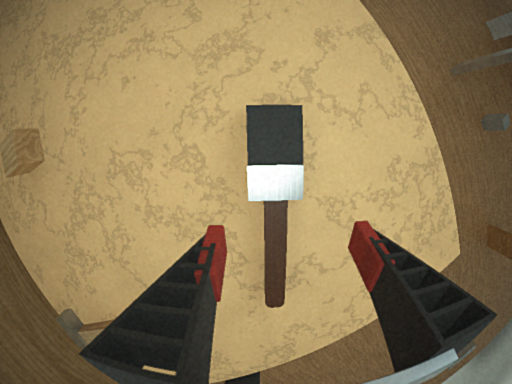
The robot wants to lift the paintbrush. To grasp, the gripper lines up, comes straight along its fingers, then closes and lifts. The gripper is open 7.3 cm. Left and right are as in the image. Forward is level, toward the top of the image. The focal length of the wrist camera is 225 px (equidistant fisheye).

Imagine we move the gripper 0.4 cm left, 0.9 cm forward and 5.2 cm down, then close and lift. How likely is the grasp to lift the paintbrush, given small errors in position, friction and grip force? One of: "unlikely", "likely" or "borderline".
likely
